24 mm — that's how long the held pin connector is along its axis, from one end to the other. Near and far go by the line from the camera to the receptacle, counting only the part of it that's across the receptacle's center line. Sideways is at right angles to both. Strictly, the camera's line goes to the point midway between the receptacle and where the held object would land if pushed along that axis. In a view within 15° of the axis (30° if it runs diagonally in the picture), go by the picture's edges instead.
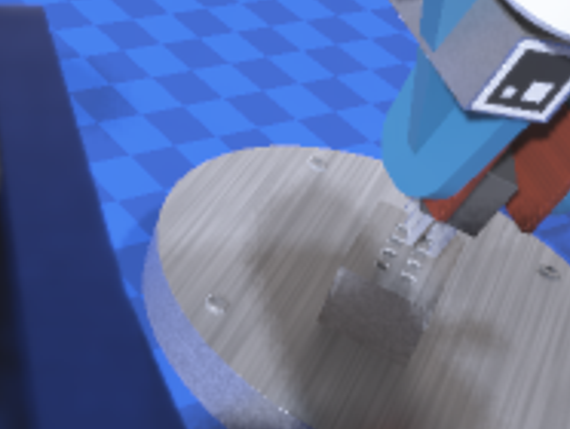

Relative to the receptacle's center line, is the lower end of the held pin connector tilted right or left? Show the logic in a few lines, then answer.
Lower end at (419, 224)
10 mm back along its center line: (446, 190)
If it were straight, that would be at (437, 185)
The difference has a component of 10.8 px right
At about 5.54 px/mm, that's 10.8 / 5.54 = 1.9 mm
Its top leans asin(1.9 / 10) = 11° that way, so its lower end points left
Answer: left

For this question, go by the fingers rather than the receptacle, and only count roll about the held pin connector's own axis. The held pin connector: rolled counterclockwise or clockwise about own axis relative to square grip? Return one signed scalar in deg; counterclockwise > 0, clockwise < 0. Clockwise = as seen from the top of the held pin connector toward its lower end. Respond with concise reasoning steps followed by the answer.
Across its lower end, its midline runs from (403, 216) to (434, 231)
Square in the fingers, that would run from (405, 222) to (432, 225)
So it's rolled about 28° clockwise
Answer: -28

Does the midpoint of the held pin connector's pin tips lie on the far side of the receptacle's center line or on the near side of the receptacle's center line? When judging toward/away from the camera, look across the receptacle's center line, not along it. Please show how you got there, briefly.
Lower end at (419, 224), receptacle at (405, 252)
Gap along the axis ≈ 4.2 mm
Pushed straight in, it lands at (411, 239)
Its miss has a component of 14.2 px to the far side
Scale that way ≈ 2.71 px/mm
Offset = 14.2 / 2.71 = 5.2 mm
Answer: far side

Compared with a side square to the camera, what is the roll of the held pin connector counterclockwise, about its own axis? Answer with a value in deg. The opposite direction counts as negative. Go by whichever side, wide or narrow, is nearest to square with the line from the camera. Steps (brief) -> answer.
Across its lower end, its midline runs from (403, 216) to (434, 231)
Square to the camera, that would run from (404, 213) to (433, 234)
So it's rolled about 22° counterclockwise
Answer: 22

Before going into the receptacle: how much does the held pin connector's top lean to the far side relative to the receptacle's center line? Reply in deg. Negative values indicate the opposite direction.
0

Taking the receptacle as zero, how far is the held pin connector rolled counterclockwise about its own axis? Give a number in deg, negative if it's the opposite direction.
16

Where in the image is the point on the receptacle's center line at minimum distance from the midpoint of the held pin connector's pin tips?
(412, 236)
